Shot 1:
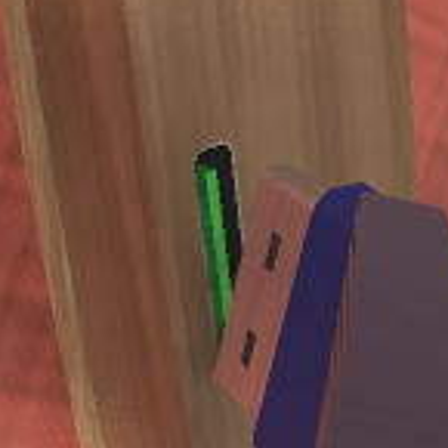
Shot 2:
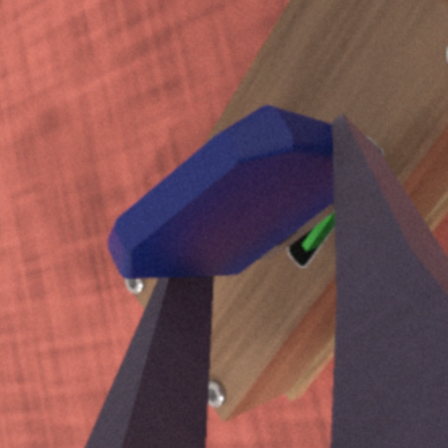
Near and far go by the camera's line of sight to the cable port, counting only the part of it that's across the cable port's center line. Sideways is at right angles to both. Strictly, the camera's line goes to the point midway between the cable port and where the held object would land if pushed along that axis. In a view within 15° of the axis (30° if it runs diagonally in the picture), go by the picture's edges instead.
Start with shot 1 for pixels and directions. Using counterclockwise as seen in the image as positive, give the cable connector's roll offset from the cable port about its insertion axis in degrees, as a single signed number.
-12

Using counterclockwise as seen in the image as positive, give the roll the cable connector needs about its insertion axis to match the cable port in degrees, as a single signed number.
12

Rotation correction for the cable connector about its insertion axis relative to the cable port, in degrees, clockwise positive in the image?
-12

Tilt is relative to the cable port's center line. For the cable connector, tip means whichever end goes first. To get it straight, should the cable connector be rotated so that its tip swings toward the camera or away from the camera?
Away from the camera

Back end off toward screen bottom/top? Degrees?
Toward screen bottom, 11°
